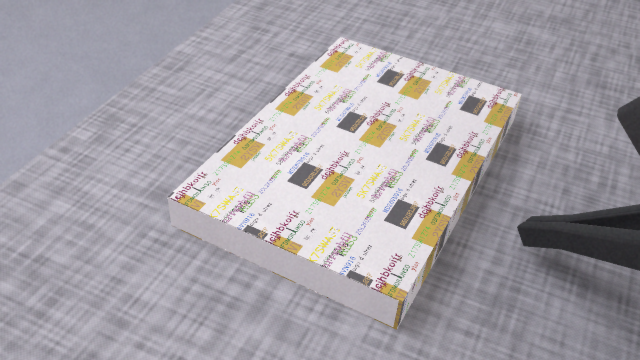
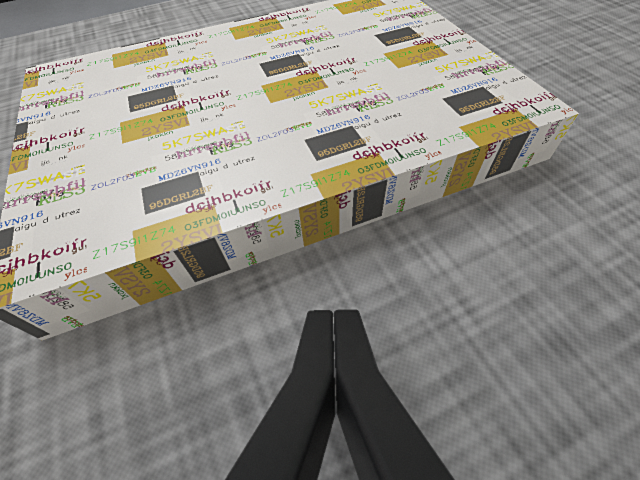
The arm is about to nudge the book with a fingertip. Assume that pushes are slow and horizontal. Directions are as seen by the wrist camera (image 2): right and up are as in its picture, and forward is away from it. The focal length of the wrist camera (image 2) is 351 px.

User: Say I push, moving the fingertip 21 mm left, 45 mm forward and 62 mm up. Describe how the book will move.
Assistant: It slides along with almost no turn.
